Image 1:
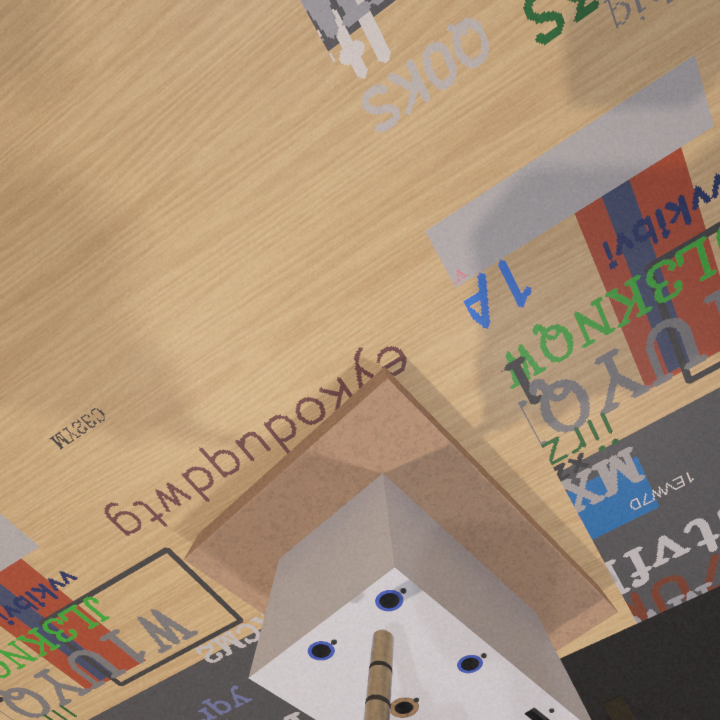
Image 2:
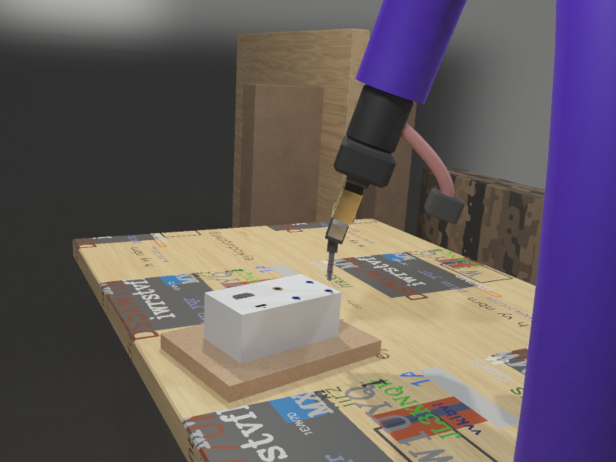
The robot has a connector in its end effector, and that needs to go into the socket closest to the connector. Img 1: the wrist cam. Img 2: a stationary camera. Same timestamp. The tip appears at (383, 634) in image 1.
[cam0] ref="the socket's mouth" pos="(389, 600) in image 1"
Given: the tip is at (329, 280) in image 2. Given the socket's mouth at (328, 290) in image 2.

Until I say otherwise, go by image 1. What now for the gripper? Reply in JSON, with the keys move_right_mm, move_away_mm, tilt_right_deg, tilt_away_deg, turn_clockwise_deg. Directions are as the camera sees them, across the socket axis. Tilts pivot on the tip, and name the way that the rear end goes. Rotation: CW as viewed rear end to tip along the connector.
{"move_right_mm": 2.7, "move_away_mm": 0.2, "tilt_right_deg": 9, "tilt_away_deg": 2, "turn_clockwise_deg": 0}
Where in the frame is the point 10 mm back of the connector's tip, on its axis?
(380, 673)
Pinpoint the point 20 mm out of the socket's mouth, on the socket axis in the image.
(396, 672)
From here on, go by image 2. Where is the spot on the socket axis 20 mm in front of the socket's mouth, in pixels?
(329, 272)
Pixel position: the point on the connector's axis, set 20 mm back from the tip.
(331, 261)
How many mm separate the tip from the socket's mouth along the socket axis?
10 mm
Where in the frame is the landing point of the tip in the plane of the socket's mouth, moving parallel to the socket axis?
(328, 289)
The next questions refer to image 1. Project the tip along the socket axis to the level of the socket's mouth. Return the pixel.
(381, 601)
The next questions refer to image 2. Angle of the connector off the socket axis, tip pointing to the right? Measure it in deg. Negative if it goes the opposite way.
-2.0
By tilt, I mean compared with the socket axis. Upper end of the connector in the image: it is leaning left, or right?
right
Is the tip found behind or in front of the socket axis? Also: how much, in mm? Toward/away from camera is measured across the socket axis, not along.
3 mm behind
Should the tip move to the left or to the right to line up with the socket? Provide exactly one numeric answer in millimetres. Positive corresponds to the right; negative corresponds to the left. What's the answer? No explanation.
0
